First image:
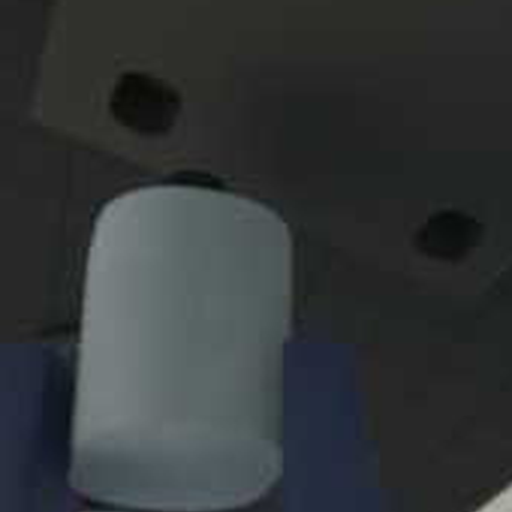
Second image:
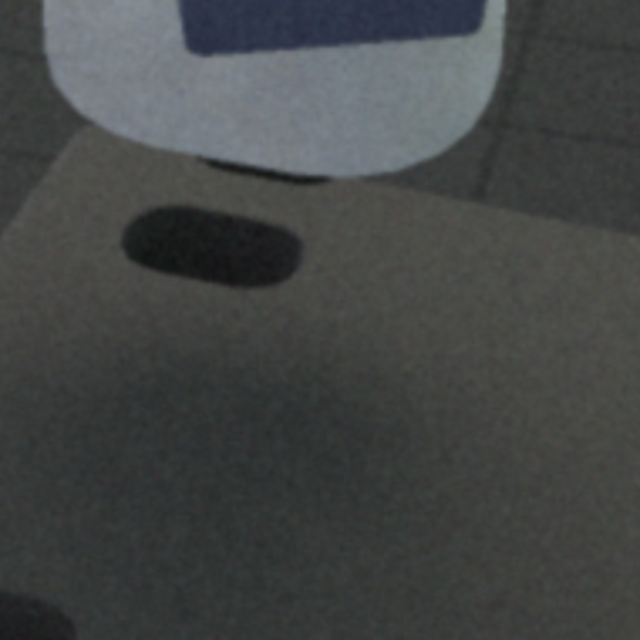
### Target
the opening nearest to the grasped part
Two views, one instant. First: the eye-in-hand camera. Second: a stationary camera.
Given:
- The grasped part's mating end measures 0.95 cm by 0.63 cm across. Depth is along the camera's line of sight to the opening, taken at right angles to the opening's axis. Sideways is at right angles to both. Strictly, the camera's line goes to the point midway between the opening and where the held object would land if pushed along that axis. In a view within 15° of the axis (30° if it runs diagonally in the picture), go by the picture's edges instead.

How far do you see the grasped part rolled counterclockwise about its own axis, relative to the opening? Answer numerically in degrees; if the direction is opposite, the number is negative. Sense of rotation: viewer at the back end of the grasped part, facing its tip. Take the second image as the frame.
3

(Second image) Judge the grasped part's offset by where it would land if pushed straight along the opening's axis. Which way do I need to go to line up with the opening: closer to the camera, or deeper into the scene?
Deeper into the scene.

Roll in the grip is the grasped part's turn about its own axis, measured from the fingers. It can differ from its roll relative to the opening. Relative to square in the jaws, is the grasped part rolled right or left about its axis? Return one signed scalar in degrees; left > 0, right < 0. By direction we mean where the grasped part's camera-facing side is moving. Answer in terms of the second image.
22

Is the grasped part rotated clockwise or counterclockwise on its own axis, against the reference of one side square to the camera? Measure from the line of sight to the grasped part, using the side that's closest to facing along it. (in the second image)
Clockwise

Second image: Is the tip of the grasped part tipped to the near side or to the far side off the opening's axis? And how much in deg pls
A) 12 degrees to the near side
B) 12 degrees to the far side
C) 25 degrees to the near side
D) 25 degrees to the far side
B

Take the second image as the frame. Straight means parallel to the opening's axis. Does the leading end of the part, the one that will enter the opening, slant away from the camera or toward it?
away

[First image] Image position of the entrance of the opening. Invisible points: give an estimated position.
[145, 106]

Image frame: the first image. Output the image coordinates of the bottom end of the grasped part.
[192, 194]

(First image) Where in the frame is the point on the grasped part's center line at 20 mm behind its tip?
[182, 362]

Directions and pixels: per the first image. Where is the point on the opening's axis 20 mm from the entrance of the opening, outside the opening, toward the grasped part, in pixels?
[92, 247]

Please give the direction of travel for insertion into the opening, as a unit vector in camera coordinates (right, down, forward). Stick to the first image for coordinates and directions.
[0.17, -0.87, 0.46]

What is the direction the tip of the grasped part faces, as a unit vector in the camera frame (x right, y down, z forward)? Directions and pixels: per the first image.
[-0.03, -0.91, 0.40]

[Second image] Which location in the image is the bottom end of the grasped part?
[273, 142]

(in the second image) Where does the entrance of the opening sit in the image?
[212, 245]

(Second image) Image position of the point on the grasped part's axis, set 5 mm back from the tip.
[274, 75]

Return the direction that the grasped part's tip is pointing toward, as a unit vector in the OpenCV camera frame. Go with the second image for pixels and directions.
[0.01, 0.72, 0.69]

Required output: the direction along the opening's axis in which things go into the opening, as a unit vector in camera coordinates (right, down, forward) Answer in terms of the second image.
[-0.04, 0.85, 0.52]

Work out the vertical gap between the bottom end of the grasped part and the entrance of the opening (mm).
12.5

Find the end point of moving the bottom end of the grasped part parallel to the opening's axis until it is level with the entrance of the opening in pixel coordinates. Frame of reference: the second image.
[260, 330]

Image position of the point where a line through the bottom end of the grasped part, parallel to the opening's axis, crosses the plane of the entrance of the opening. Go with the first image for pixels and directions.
[221, 107]

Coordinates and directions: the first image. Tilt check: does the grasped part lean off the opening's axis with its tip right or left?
Left

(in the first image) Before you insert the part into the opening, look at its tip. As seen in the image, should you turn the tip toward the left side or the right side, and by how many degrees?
The right side, 12 degrees

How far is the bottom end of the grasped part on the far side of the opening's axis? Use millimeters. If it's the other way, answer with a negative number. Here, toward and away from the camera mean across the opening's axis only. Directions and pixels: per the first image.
-5.1
